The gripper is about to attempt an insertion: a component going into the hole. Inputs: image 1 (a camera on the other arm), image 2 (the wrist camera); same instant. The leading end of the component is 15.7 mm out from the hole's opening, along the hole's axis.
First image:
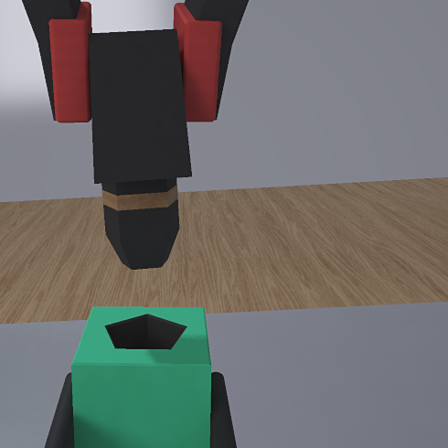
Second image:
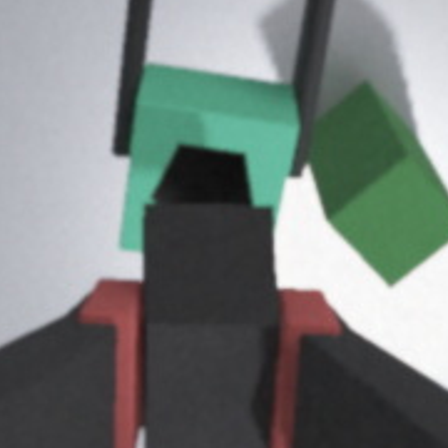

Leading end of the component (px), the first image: (145, 263)
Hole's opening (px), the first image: (145, 332)
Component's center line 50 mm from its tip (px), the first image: (130, 43)
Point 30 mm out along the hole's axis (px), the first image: (144, 207)
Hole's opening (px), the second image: (205, 189)
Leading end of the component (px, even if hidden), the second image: (200, 244)
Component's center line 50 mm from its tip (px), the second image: (209, 427)
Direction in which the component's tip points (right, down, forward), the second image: [-0.04, -0.60, 0.80]
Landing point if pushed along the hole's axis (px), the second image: (202, 207)
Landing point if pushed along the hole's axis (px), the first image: (145, 325)
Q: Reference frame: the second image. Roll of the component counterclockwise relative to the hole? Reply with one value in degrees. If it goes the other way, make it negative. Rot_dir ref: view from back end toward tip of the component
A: 7
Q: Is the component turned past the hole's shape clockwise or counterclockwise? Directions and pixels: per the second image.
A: counterclockwise
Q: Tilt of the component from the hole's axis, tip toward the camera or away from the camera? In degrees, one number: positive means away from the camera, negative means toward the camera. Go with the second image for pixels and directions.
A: -3
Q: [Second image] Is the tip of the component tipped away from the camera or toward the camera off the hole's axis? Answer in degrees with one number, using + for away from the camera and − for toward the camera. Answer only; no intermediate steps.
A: -3
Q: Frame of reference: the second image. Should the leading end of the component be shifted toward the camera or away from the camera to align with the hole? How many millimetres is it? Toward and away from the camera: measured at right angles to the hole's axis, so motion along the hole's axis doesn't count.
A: Toward, 4 mm
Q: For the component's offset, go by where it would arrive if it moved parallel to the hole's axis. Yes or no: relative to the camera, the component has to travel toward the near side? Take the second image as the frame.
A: Yes
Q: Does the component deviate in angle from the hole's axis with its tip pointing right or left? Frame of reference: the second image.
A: Left
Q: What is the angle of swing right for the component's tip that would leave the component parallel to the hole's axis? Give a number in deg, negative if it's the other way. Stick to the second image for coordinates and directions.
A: 3
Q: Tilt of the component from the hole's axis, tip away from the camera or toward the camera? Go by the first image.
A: Toward
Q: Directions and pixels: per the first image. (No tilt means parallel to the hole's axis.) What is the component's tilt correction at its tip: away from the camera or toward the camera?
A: The tip needs 3° away from the camera.
